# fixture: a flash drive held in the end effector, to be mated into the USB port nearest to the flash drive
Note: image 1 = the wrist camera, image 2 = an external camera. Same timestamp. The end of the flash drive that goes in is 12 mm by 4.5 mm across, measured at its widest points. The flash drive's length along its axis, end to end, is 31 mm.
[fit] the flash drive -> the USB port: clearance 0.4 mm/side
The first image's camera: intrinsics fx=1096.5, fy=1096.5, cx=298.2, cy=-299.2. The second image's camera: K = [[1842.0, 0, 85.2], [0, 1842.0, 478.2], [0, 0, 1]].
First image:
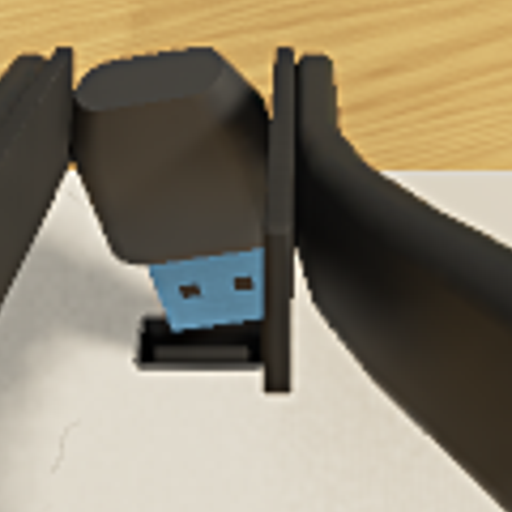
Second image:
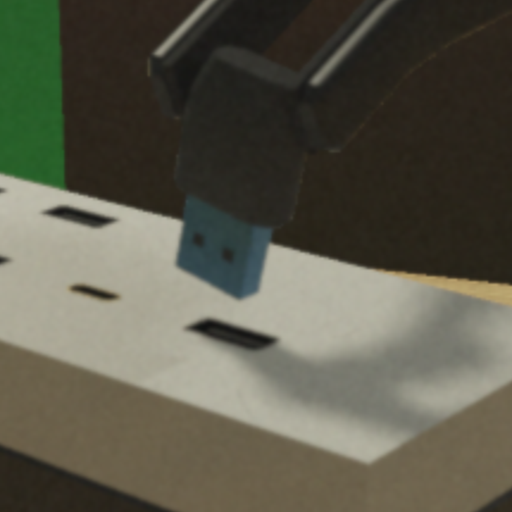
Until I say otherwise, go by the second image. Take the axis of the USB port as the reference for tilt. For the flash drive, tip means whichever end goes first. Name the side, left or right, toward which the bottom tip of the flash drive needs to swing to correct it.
right
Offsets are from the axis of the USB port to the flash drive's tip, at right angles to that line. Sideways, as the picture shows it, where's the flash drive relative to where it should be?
Too far left
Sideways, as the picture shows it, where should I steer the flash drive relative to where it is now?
Further right
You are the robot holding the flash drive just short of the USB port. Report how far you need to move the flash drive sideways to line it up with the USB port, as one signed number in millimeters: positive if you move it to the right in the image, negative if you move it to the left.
+2.1 mm
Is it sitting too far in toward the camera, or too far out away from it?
Too far out away from it
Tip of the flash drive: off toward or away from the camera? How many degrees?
Away, 7°
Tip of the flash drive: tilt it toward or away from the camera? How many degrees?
Toward, 7°
